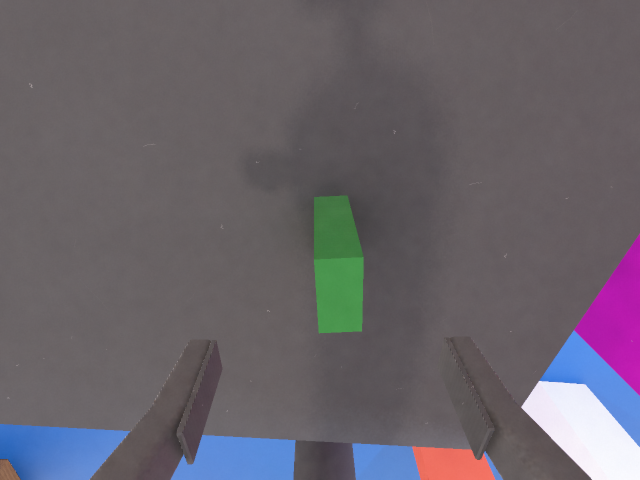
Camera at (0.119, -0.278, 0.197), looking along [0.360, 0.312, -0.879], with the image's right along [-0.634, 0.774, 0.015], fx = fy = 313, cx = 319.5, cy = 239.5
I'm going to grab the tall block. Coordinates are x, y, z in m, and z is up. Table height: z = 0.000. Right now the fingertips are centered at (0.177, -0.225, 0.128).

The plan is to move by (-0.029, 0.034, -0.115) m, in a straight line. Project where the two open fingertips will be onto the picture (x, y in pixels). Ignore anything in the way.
(338, 207) and (445, 206)

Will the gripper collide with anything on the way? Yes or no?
Yes
